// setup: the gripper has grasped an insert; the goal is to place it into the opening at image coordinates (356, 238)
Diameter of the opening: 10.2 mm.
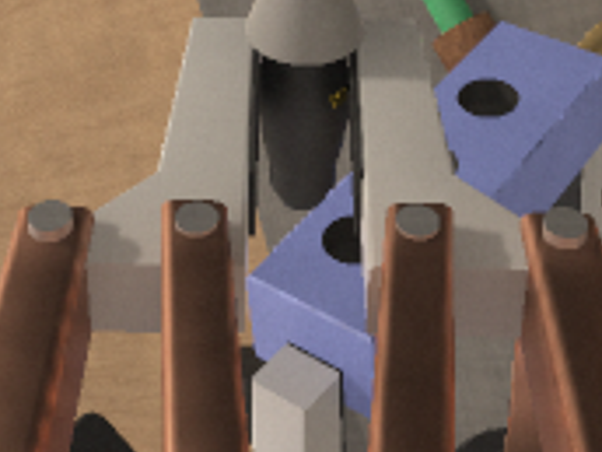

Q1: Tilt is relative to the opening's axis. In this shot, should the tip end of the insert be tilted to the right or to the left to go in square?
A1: It should be tilted to the right.
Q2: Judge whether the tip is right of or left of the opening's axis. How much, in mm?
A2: left, 7.0 mm
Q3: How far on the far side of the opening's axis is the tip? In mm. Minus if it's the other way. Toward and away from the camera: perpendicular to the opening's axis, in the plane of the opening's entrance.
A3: -11.5
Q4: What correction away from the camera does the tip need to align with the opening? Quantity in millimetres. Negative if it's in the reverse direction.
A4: 11.5
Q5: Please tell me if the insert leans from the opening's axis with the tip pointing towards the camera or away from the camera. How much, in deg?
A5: 0 deg
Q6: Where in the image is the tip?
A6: (302, 195)
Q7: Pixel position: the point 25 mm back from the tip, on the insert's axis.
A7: (304, 43)
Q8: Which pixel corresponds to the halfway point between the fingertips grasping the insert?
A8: (304, 49)
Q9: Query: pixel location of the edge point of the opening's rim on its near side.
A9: (358, 264)
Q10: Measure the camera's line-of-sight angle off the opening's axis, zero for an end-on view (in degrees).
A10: 46 deg
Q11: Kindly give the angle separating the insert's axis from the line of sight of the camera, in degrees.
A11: 48 deg
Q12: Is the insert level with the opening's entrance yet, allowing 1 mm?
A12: no
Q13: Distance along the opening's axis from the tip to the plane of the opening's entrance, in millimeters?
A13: 19.4 mm
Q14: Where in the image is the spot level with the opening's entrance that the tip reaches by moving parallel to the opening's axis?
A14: (312, 301)
